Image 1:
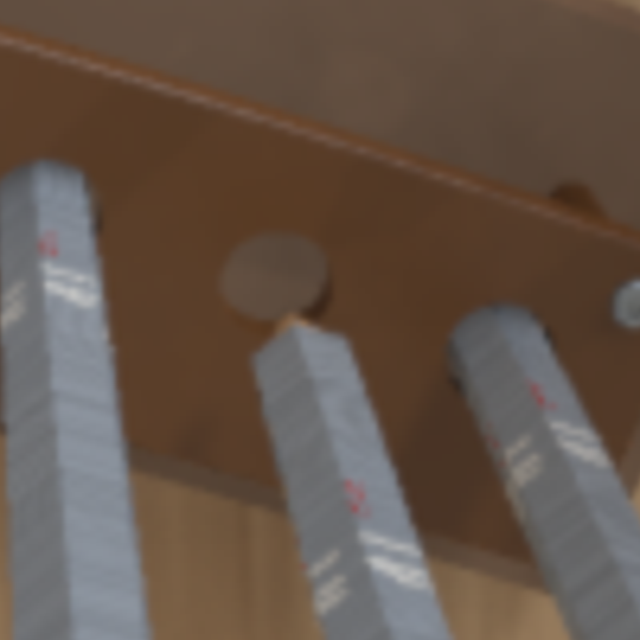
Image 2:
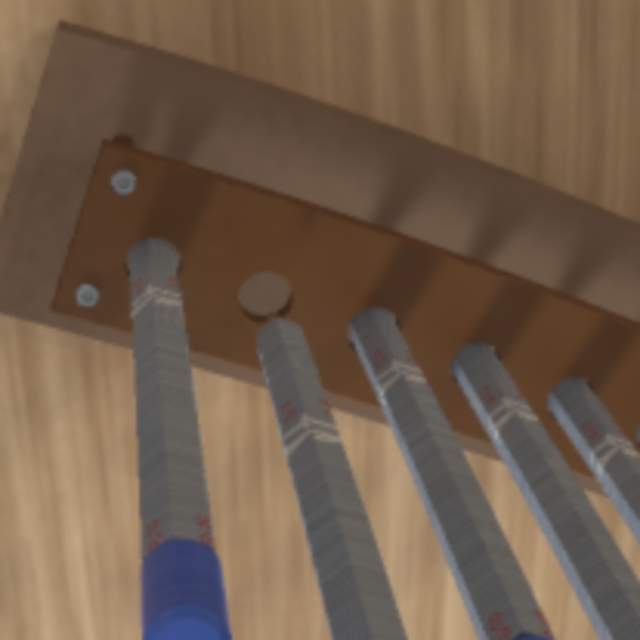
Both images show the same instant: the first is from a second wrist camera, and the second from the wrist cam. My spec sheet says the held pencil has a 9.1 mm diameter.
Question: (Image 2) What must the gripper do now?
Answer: It's lined up and straight, so slide it straight in.
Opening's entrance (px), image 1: (277, 285)
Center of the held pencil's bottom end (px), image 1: (286, 316)
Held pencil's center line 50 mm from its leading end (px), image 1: (363, 569)
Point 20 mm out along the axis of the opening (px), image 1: (303, 368)
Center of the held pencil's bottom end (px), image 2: (271, 314)
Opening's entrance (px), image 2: (266, 298)
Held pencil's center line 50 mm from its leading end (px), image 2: (309, 436)
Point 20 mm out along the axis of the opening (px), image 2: (278, 337)
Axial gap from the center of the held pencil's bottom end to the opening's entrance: 8.1 mm
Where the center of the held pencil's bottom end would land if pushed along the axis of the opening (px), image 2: (266, 298)
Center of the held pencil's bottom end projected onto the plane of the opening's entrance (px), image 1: (276, 284)
